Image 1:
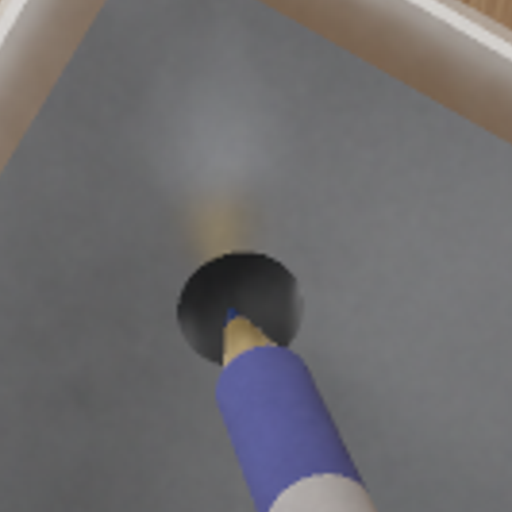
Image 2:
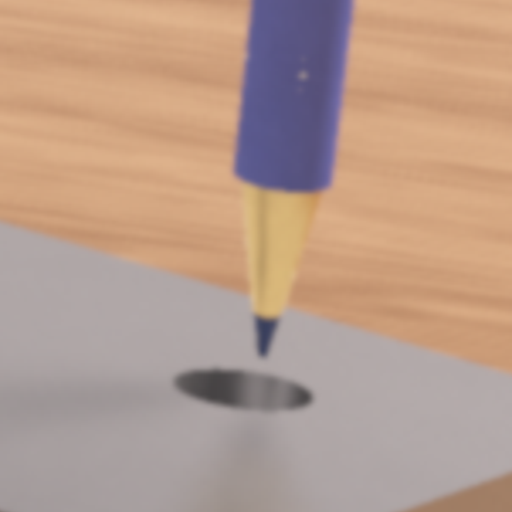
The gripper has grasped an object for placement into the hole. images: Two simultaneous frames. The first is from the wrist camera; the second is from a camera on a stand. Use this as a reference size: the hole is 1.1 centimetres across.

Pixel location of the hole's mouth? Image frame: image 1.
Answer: (240,310)
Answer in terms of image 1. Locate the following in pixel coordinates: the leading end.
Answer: (231,311)
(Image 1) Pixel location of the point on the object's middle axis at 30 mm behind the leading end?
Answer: (304,485)
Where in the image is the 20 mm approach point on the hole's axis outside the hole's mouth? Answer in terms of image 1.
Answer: (264,418)
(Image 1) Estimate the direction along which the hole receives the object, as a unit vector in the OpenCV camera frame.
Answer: [0.00, -0.24, 0.97]
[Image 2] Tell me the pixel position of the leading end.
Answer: (262,355)
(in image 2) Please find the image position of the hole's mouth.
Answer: (243,389)
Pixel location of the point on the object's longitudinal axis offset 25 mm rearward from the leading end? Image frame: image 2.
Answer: (297,44)
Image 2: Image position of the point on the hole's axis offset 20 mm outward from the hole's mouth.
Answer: (273,138)
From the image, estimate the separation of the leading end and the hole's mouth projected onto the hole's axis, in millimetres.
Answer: 2.6 mm
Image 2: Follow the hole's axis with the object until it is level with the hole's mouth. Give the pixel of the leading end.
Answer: (258,387)
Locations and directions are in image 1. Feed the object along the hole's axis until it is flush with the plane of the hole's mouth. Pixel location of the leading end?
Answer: (228,299)
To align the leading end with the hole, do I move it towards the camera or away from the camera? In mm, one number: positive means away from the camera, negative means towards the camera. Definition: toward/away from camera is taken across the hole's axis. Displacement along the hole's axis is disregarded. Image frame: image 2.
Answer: -1.1
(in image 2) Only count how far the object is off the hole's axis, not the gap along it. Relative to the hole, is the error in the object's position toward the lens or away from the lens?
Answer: Away from the lens
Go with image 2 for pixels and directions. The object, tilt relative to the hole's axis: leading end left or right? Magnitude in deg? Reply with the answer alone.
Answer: 0°
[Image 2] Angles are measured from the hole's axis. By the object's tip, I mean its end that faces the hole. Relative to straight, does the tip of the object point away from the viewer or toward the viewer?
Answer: away
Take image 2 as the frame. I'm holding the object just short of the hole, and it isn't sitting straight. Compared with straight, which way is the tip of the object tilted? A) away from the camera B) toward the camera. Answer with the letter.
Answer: A
